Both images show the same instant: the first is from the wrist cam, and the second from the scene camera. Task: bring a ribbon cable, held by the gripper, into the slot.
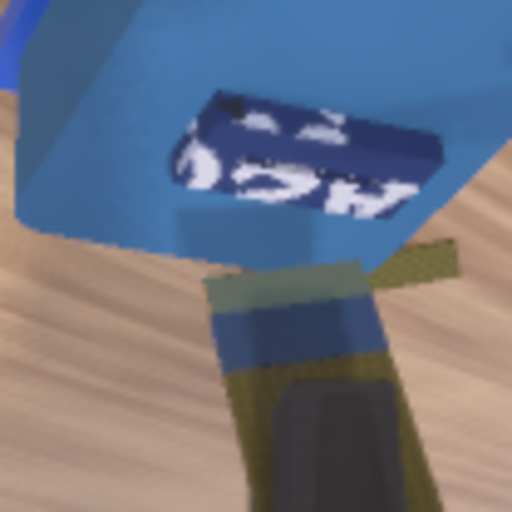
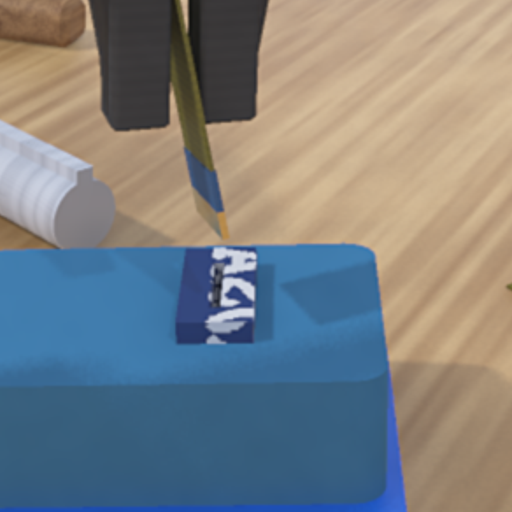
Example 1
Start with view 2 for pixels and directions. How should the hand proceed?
Swing the ribbon cable's back end 8° right and 5° closer to the camera, pivoting on its tip. Turn it 18° clockwise, as seen from its back end. Move the ribbon cable 4.6 mm farther from the camera. Then push it straight in.

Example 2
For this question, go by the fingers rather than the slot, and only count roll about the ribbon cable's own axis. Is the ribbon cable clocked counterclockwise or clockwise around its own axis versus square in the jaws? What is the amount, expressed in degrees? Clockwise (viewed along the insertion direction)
1° clockwise
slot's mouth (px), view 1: (310, 174)
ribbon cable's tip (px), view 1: (281, 272)
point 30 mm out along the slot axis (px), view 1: (349, 462)
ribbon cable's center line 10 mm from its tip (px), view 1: (307, 363)
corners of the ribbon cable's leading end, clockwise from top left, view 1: (201, 277), (359, 258), (357, 265), (200, 284)
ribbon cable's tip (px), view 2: (212, 224)
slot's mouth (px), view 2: (217, 283)
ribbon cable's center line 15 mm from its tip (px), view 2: (192, 123)
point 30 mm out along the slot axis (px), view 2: (208, 90)
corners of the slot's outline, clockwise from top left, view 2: (214, 261), (224, 260), (220, 306), (210, 306)
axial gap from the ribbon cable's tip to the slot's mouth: 11.6 mm
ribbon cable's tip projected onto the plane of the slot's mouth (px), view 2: (216, 297)
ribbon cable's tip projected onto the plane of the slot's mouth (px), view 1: (268, 166)

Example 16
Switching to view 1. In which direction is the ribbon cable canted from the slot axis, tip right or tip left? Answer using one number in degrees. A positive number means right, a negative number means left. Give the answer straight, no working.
-8

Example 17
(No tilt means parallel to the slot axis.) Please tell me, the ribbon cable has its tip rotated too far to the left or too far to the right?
Too far to the left.
